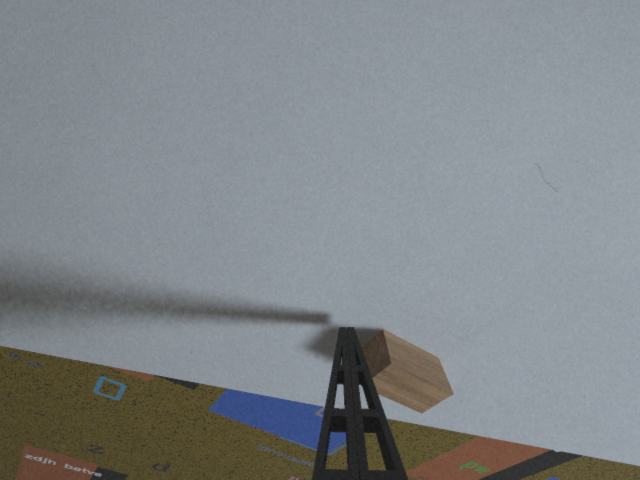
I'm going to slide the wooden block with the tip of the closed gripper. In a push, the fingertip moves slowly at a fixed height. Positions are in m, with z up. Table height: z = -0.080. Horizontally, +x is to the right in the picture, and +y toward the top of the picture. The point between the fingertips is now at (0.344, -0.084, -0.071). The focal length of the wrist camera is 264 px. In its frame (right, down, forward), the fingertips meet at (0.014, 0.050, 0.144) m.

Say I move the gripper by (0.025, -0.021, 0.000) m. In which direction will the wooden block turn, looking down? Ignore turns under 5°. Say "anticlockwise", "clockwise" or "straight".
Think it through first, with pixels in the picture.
The push goes from (346, 332) to (387, 358).
In the picture, it goes mostly right.
The center of mass is at (402, 371). Projected to the push's height, it's at (401, 367).
The push's line passes through the center of mass.
Pushing right, through the center of mass, slides it with almost no turn.
Answer: straight
